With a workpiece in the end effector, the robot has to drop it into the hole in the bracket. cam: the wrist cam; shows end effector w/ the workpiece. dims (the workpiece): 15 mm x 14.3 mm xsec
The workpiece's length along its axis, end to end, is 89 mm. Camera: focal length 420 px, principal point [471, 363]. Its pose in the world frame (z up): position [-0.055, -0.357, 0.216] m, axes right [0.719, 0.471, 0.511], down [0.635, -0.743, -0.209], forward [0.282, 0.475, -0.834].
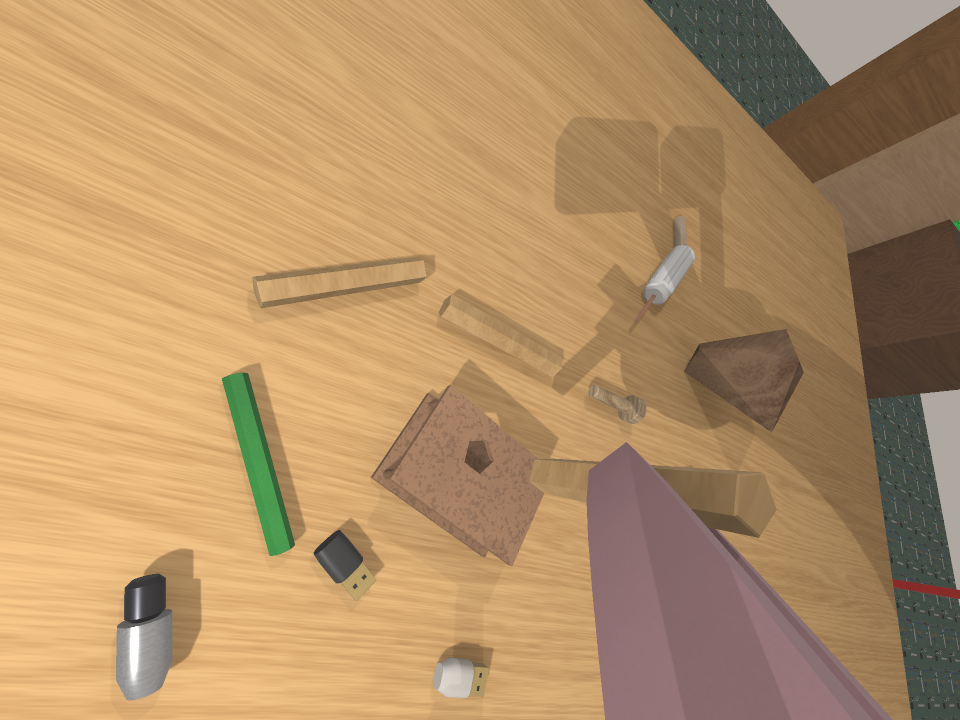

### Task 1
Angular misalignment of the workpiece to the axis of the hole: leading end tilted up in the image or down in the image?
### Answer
Up
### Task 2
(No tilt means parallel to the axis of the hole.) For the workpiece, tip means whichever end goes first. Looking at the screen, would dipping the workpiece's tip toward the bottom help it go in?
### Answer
Yes
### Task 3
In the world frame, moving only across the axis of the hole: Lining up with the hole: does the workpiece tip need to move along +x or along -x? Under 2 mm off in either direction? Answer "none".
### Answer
-x
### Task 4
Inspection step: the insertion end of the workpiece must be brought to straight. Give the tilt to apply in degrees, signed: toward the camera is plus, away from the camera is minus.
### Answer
7°
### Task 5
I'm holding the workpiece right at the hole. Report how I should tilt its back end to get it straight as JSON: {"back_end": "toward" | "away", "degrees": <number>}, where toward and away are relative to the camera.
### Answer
{"back_end": "away", "degrees": 7}
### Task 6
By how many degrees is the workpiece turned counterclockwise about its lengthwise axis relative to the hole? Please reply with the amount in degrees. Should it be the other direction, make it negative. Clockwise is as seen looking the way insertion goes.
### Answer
0
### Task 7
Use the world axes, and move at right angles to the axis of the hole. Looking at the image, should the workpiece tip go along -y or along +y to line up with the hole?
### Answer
+y
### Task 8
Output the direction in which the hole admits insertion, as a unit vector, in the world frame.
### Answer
[0.00, 0.00, -1.00]
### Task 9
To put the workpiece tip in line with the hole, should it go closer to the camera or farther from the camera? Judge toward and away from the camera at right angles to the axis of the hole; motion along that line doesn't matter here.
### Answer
Closer
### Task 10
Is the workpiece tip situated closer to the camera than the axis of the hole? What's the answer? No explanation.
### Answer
No
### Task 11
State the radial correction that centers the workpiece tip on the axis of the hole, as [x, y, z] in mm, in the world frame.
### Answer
[-8.3, 5.2, 0.0]
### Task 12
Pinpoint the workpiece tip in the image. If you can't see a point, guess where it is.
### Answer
[543, 474]
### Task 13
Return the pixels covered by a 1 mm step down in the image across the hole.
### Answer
2.0
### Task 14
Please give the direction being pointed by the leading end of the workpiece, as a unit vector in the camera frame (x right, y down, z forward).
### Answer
[-0.40, 0.17, 0.90]
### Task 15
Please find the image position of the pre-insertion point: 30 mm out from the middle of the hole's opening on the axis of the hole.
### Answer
[514, 453]
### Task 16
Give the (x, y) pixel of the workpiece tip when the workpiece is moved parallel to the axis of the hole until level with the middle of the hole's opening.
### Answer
[486, 473]
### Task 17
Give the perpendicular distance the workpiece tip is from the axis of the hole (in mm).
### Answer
9.8
